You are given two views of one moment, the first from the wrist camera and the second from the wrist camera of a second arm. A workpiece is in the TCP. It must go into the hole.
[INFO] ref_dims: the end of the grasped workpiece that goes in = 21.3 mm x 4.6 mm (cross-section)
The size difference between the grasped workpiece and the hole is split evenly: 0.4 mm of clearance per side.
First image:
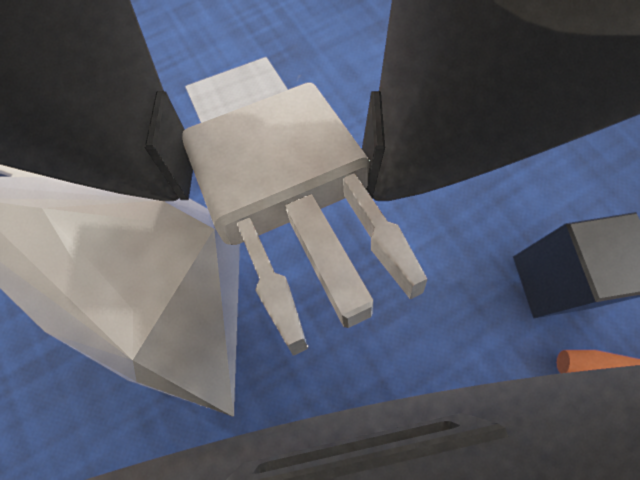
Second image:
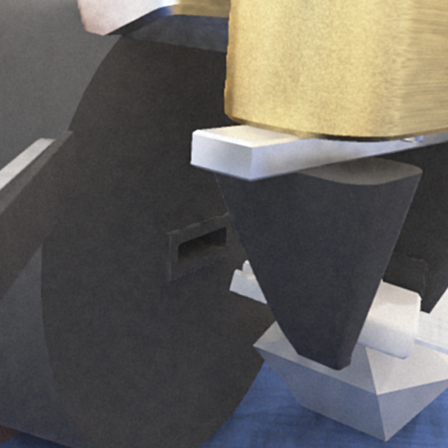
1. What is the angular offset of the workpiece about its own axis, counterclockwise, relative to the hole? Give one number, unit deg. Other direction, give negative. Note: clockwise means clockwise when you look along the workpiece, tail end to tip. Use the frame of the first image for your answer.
0.0
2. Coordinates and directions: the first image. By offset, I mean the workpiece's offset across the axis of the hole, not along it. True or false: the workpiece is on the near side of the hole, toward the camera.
False
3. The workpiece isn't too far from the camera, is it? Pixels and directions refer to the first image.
Yes, it is.
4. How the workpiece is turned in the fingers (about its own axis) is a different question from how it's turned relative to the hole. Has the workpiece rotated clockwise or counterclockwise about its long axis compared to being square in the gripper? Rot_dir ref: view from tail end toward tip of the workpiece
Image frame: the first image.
clockwise
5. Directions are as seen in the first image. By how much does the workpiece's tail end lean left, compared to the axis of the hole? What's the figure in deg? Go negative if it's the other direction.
14.2
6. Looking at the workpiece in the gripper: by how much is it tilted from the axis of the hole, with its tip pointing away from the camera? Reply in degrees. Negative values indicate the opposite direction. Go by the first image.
-12.8
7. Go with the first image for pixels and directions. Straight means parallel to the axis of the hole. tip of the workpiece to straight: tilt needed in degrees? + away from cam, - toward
+12.8°
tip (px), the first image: (359, 317)
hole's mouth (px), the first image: (356, 445)
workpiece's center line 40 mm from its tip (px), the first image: (255, 125)
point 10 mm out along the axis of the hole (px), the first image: (336, 351)
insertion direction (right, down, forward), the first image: [0.21, 0.93, -0.32]
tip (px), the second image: (243, 268)
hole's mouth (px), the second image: (203, 245)
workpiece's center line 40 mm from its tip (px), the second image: (407, 323)
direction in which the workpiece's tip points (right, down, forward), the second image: [-0.95, -0.30, 0.12]
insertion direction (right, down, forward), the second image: [-0.91, -0.11, 0.39]
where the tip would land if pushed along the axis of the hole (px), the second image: (194, 259)
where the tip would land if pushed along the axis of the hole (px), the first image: (387, 433)
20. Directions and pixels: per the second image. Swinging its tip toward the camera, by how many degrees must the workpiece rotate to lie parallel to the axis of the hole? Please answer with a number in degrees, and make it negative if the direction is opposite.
-17.1
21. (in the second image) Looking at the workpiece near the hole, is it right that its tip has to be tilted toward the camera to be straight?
No
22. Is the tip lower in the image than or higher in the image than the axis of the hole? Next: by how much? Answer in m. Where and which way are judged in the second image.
lower, 0.0038 m
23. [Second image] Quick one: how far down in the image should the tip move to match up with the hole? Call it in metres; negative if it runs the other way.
-0.0038
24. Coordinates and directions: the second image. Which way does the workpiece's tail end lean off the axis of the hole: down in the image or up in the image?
down
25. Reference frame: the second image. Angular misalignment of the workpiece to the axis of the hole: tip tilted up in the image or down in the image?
up
